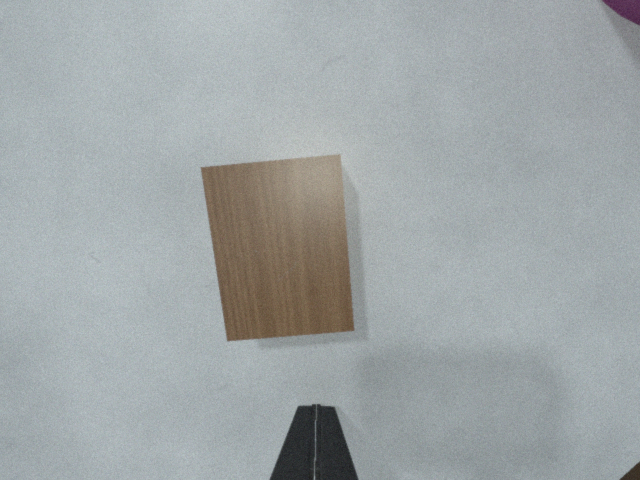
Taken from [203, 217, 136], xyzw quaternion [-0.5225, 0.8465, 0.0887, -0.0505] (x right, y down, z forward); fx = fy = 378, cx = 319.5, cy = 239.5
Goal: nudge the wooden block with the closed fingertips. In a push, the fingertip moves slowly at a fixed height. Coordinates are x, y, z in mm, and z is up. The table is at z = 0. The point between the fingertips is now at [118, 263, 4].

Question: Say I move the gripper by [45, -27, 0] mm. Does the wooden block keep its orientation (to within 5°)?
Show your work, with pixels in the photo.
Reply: The push goes from [316, 413] to [328, 286].
In the photo, it goes mostly up.
The center of mass is at [284, 244]. Projected to the push's height, it's at [286, 240].
The push's line passes right of the center of mass.
Pushing up, right of the center of mass, turns it counterclockwise.
Answer: No
